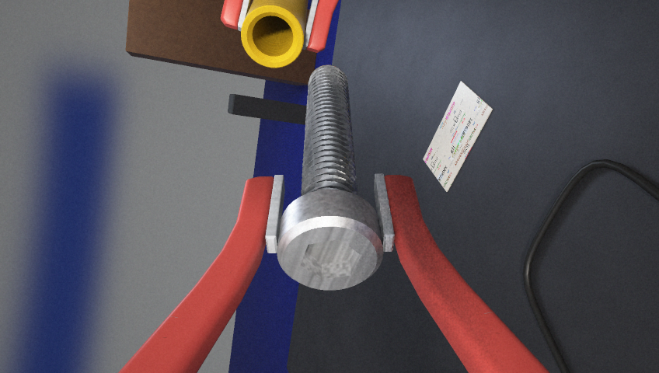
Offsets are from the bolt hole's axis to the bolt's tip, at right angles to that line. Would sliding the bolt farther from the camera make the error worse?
Yes
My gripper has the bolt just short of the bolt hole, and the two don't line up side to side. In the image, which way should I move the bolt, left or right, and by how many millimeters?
Left, 24.7 mm
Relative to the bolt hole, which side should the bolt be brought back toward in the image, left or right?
Left
